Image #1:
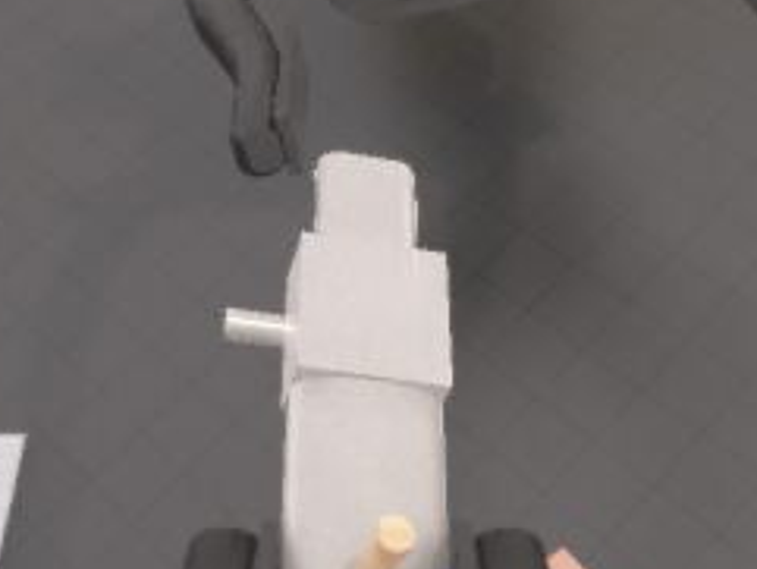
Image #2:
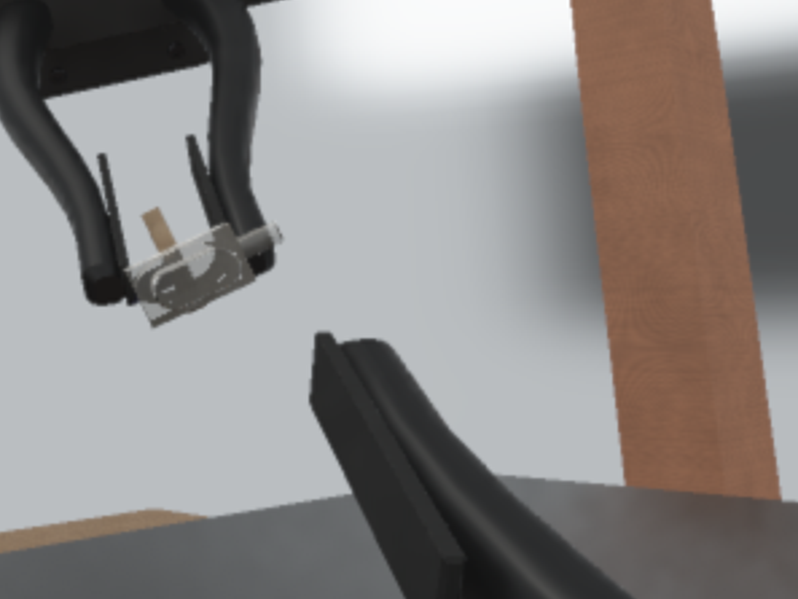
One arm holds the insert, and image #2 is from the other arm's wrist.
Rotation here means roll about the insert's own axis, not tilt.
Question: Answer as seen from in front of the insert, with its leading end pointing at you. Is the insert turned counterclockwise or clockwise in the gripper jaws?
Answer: counterclockwise

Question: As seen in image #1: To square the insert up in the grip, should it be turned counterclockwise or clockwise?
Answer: counterclockwise
